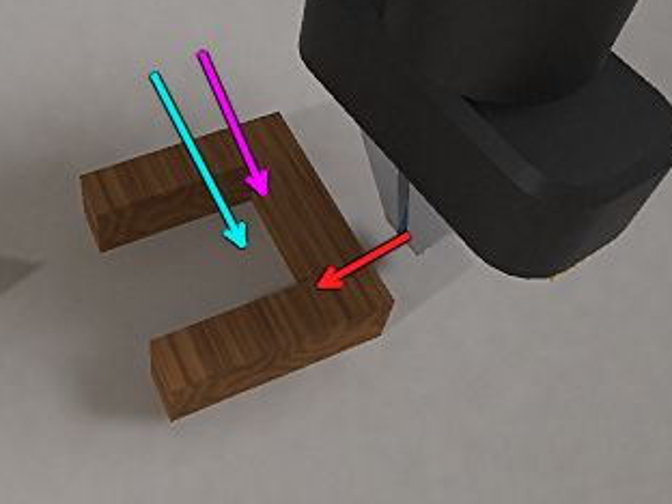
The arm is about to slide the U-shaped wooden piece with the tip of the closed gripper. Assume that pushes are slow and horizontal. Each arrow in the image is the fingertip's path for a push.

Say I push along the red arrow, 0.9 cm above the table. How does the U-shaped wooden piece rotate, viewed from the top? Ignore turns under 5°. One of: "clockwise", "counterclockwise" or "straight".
clockwise
